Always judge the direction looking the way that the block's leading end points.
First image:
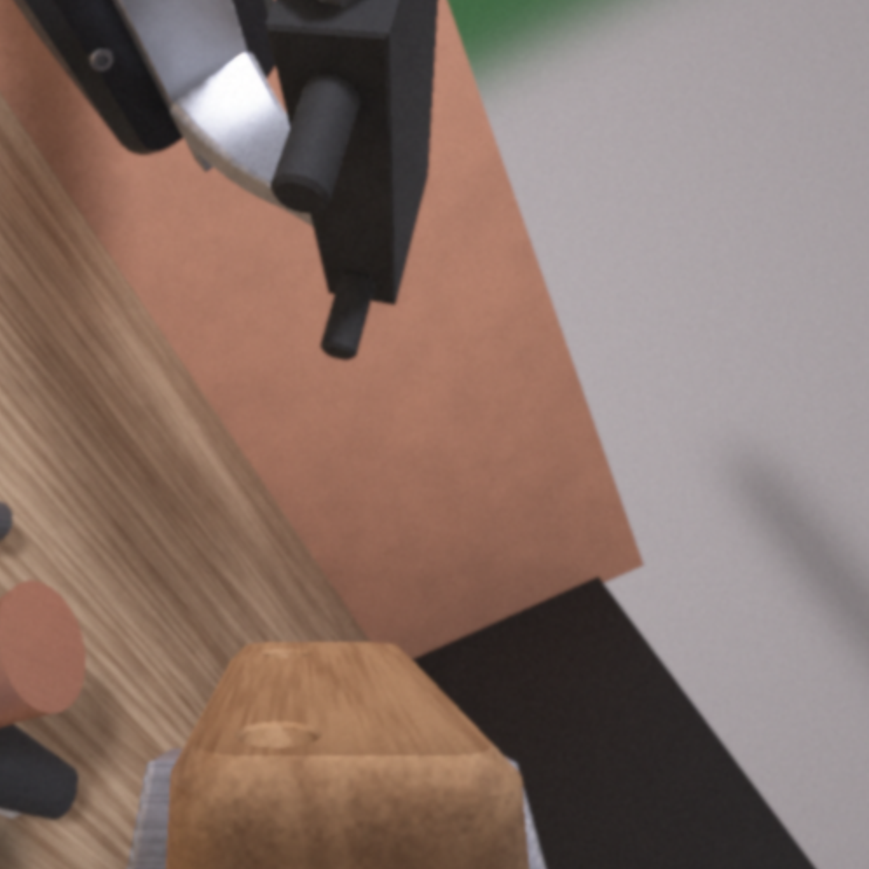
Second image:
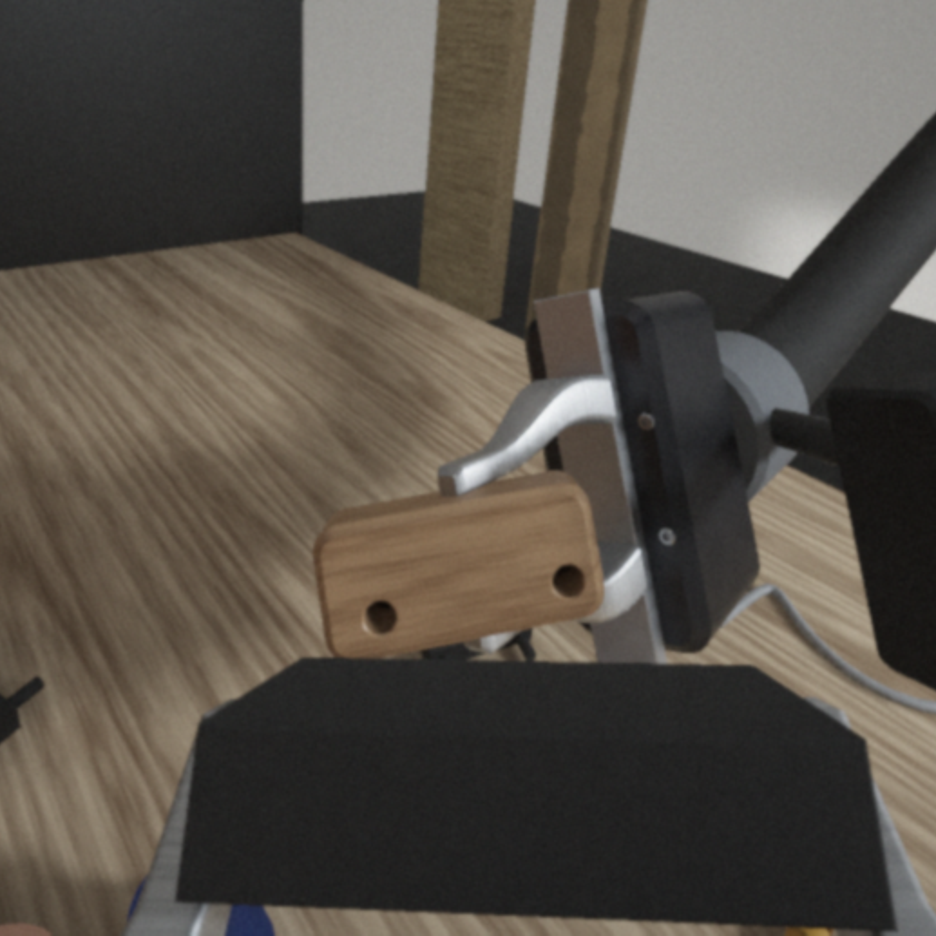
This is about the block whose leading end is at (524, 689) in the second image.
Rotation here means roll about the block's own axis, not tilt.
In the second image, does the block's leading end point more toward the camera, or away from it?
Away
